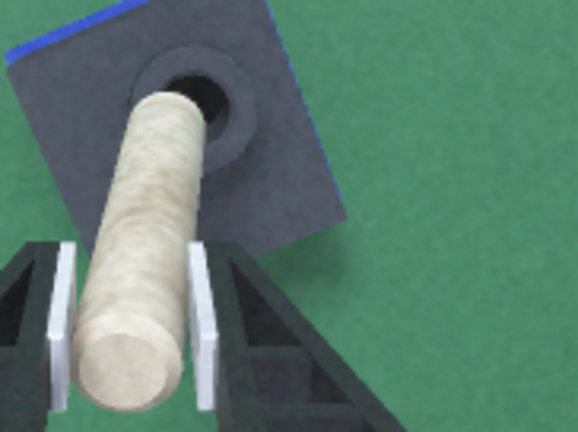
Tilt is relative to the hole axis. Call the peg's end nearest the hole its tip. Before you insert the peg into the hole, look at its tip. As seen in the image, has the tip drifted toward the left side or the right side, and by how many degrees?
The right side, 5 degrees
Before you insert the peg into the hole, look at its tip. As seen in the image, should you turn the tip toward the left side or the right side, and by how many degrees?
The left side, 5 degrees
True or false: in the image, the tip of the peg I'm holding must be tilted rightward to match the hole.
False
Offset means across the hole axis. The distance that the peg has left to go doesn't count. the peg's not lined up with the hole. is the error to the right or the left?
to the left
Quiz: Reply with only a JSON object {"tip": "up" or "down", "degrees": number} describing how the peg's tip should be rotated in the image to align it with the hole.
{"tip": "down", "degrees": 10}
